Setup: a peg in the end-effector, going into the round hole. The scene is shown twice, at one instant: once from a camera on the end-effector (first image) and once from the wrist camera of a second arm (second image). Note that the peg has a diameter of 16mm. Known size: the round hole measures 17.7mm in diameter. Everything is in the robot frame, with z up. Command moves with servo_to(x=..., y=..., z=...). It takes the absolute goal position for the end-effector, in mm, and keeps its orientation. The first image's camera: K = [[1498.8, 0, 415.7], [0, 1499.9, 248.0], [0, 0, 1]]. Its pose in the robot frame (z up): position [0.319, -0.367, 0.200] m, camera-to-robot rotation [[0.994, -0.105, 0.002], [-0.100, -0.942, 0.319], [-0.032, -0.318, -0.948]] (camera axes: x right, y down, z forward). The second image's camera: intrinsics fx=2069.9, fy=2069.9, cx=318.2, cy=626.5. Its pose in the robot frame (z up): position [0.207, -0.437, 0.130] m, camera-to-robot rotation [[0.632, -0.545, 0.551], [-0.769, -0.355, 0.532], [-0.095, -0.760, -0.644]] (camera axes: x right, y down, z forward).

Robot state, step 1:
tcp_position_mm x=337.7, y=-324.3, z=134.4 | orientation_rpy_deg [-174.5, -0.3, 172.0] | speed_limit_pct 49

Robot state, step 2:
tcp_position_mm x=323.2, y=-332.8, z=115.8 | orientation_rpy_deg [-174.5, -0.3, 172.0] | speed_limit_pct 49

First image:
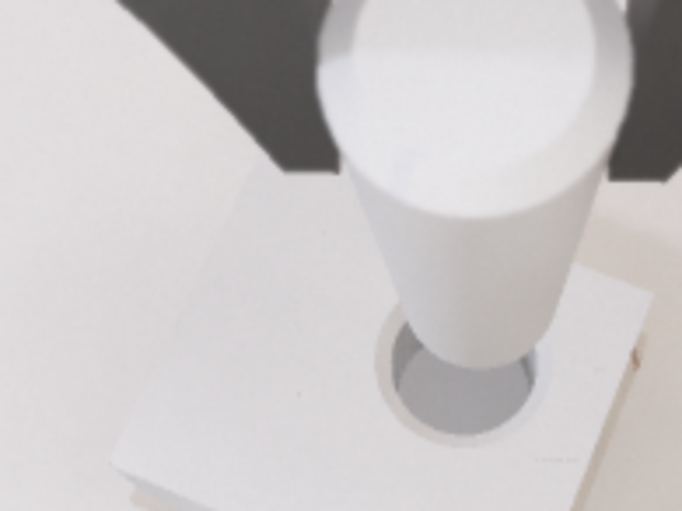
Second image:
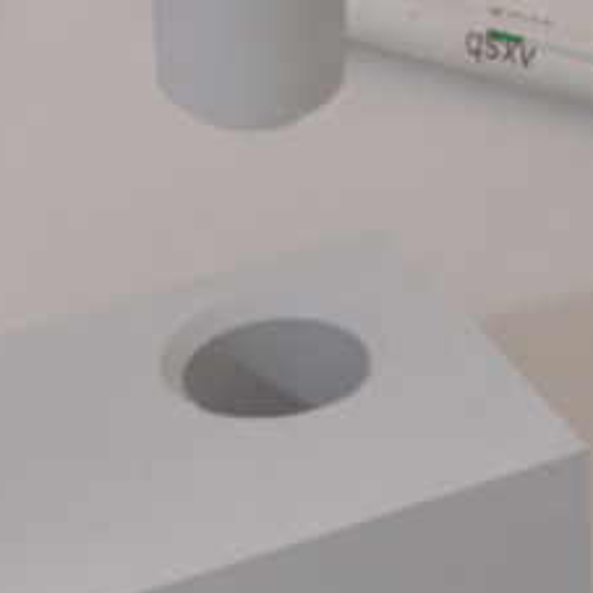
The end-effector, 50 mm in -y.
servo_to(x=323.2, y=-382.8, z=115.8)
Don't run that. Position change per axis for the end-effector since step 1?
x=-14.5, y=-8.5, z=-18.6
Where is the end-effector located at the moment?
x=323.2, y=-332.8, z=115.8
